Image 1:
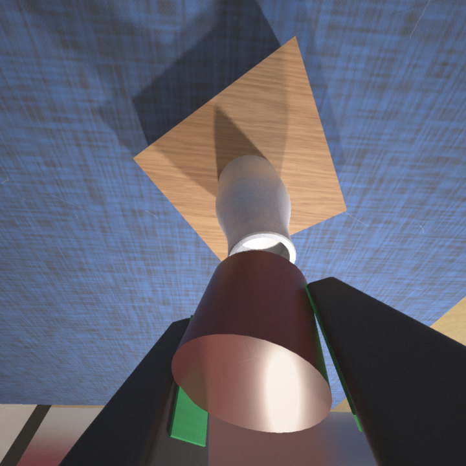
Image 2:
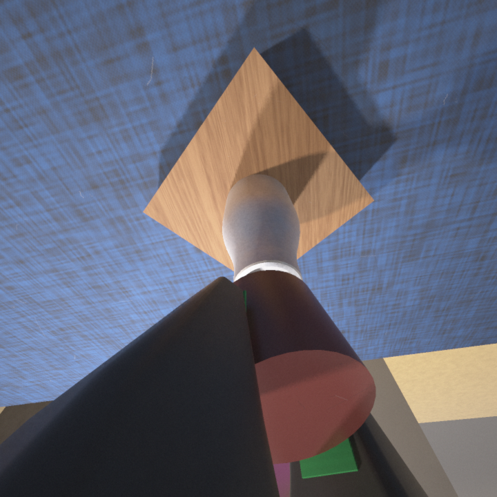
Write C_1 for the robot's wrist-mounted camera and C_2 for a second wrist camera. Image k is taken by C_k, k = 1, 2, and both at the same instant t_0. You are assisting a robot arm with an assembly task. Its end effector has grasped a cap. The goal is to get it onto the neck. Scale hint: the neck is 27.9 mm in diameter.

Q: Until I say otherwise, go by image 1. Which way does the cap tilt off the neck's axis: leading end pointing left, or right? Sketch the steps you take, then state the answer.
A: Leading end at (257, 291)
30 mm back along its center line: (245, 387)
If it were straight, that would be at (272, 400)
The difference has a component of 23.1 px left
At about 4.54 px/mm, that's 23.1 / 4.54 = 5.1 mm
Its back end leans asin(5.1 / 30) = 10° that way, so its leading end points right
=> Right
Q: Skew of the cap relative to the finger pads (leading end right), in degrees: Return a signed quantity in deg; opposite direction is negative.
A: 7
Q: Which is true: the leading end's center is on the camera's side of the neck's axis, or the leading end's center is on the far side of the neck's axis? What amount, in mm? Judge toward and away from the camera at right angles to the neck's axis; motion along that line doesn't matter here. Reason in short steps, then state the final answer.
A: Image 1: leading end at (257, 291), neck at (261, 260)
Image 2: leading end at (265, 314), neck at (268, 288)
Let g be the gap along the axis, d the offset away from image 1's camera, and s the offset to the right in image 1
s ≈ -3.2 mm
In image 1 it looks 10.5 mm out along the axis: 0.69 g + 0.72 d + 0.02 s = 10.5
In image 2 it looks -2.0 mm across the axis (right is positive): -0.94 d + 0.33 s = -2.0
Solving: g = 14.3 mm, d = 1.0 mm
=> 1.0 mm to the far side
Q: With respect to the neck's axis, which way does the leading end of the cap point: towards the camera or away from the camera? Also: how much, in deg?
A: 12° away
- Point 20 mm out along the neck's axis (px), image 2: (274, 334)
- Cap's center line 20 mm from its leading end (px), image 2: (281, 367)
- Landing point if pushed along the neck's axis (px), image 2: (262, 284)
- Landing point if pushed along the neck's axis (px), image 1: (254, 263)
